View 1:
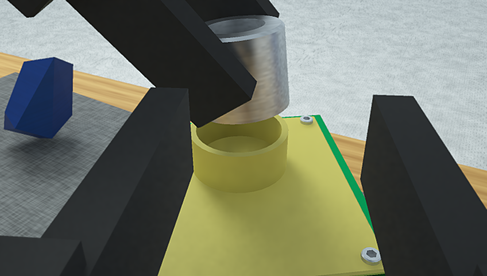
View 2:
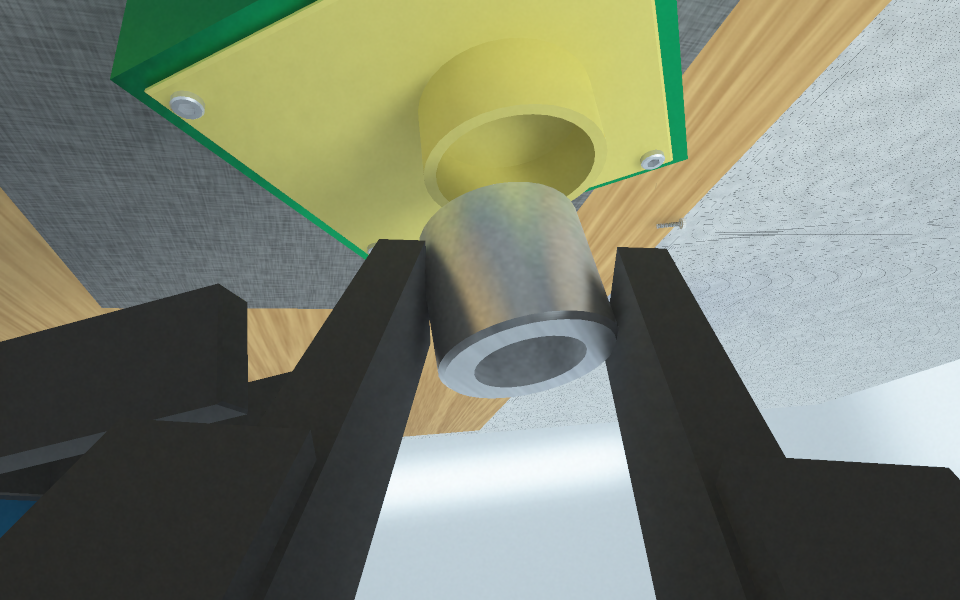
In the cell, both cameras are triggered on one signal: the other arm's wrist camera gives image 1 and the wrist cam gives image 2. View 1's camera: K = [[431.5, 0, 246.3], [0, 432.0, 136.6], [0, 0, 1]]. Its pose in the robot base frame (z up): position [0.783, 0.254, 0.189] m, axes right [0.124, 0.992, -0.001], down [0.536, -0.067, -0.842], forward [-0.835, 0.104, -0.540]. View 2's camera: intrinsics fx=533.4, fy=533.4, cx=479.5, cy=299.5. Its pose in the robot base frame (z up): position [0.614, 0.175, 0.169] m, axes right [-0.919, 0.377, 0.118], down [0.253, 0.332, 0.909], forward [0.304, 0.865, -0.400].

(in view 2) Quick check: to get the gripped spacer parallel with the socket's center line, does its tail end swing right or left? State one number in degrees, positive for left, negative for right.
+5

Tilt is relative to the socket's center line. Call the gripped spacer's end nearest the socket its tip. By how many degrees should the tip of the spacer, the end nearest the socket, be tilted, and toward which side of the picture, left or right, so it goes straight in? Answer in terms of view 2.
5° to the right

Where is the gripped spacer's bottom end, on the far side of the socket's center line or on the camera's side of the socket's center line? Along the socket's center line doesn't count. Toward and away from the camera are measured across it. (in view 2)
Far side

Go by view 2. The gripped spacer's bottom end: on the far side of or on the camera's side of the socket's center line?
Far side

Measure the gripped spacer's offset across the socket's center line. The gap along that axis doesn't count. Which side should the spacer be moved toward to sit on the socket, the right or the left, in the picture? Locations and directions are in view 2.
right

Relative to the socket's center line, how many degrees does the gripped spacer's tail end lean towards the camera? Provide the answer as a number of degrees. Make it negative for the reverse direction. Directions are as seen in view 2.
+7
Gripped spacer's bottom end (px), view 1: (243, 104)
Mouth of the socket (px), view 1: (238, 128)
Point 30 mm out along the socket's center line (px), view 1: (238, 58)
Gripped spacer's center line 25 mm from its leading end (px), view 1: (236, 38)
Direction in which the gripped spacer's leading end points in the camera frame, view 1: [0.10, 0.89, 0.45]
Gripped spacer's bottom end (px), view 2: (498, 239)
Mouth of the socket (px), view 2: (515, 172)
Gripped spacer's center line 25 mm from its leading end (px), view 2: (525, 343)
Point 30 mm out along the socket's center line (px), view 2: (537, 296)
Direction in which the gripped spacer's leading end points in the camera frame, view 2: [-0.18, -0.84, 0.51]
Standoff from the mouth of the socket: 14 mm
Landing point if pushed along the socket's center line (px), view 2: (490, 184)
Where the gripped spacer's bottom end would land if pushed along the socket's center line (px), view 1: (243, 136)

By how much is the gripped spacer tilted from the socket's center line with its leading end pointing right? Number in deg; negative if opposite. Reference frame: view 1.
+6

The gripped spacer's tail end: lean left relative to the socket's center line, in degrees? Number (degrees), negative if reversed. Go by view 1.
+6

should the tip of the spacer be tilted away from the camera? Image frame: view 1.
yes

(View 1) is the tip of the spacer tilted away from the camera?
no
